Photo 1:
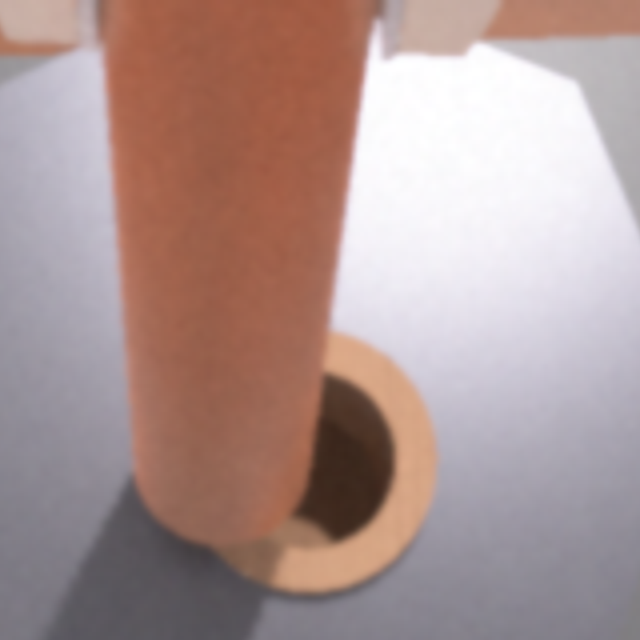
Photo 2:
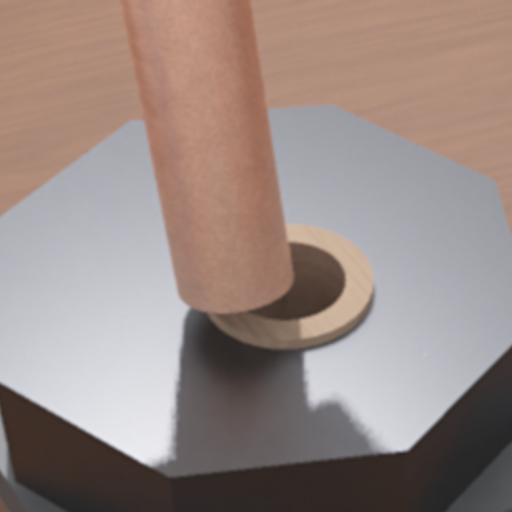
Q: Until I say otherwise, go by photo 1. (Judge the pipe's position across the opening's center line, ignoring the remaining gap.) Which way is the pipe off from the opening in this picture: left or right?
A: left
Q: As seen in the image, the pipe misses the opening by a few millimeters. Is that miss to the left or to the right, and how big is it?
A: To the left, 11.7 mm
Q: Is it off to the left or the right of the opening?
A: left
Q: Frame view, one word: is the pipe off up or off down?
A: down
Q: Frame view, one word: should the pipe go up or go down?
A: up
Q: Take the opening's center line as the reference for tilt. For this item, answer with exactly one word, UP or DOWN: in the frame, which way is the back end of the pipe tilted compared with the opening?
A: UP
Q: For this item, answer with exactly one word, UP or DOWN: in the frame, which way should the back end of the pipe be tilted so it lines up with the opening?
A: DOWN
